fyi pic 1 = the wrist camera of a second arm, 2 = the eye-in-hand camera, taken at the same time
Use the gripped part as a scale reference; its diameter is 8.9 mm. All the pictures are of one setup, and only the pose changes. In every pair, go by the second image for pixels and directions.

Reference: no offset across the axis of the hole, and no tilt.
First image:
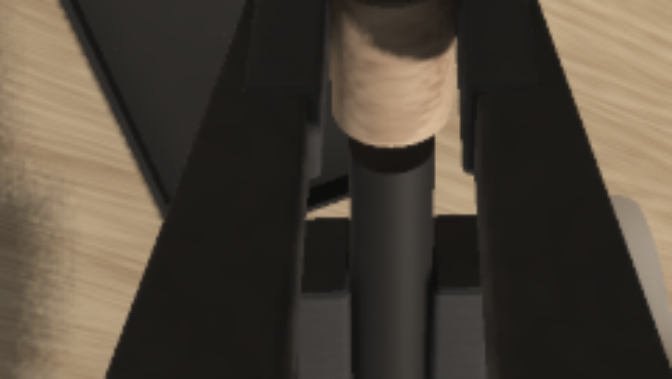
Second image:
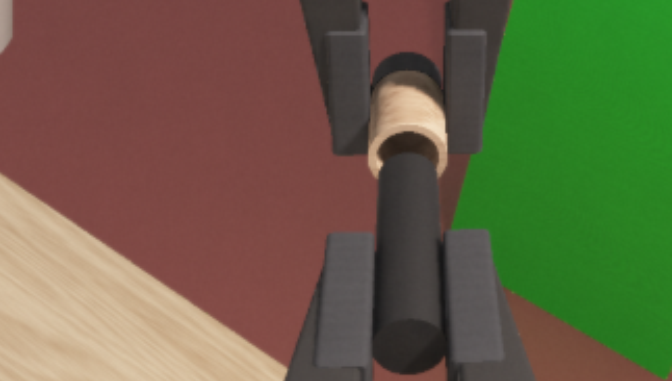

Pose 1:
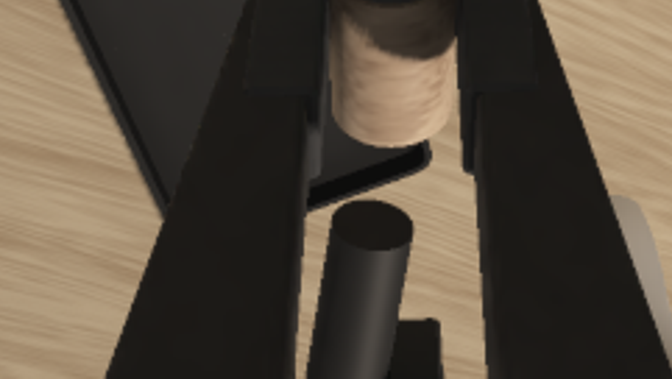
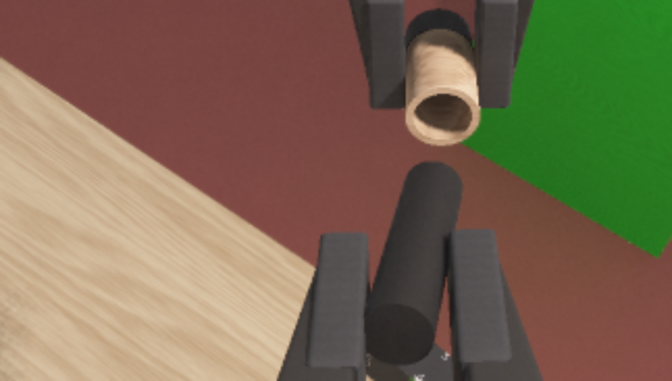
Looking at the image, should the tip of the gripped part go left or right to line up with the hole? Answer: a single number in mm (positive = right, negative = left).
2.0

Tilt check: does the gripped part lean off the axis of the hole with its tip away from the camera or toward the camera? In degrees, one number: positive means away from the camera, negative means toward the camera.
13

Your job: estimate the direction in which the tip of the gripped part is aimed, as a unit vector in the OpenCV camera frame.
[0.06, -0.39, 0.92]

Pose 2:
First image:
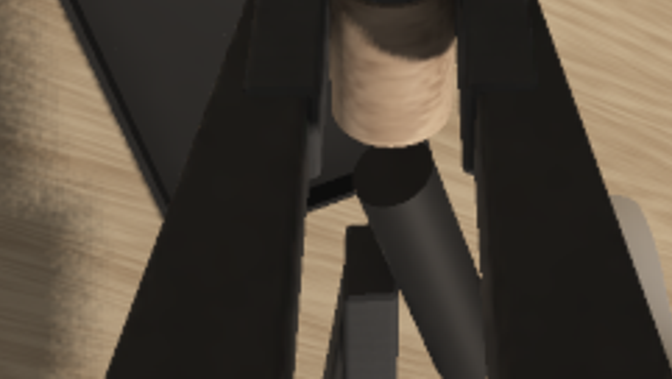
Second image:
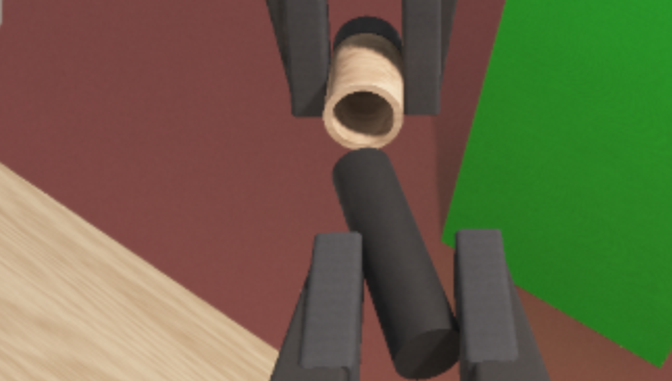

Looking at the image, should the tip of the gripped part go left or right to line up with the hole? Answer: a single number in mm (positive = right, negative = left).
-0.2

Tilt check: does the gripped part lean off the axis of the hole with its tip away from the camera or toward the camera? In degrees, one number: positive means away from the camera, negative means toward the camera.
-5

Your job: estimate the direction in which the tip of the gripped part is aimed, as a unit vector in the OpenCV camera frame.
[-0.34, -0.56, 0.76]

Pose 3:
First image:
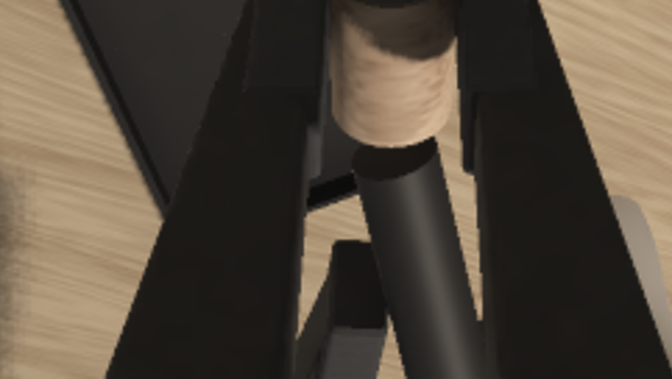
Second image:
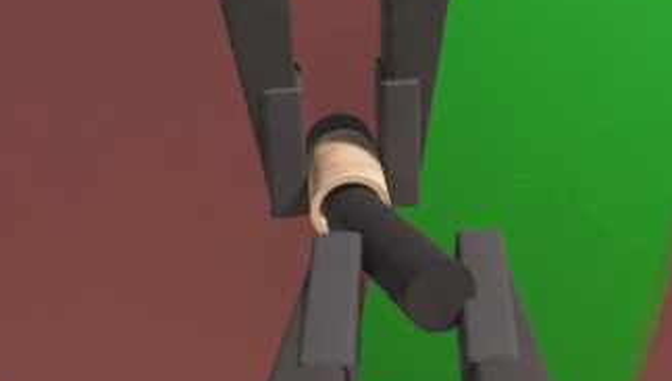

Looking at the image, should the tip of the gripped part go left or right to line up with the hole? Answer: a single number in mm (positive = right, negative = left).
-0.4

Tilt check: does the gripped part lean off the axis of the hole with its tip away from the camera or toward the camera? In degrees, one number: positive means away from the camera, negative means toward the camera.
11

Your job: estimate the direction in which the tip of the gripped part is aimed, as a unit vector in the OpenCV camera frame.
[-0.43, -0.14, 0.89]
